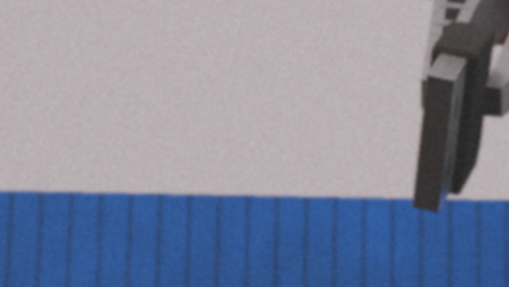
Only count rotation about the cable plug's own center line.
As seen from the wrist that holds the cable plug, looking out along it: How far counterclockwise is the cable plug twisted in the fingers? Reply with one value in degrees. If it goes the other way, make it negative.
6.3
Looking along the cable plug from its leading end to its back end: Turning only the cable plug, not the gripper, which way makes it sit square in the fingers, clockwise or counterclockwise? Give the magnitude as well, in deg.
counterclockwise, 6.3 degrees
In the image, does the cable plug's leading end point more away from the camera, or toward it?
toward
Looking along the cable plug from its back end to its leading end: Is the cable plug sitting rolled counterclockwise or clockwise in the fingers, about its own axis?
counterclockwise
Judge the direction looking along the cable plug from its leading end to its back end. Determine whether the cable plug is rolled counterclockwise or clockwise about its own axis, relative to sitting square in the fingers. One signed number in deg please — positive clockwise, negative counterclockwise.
6.3
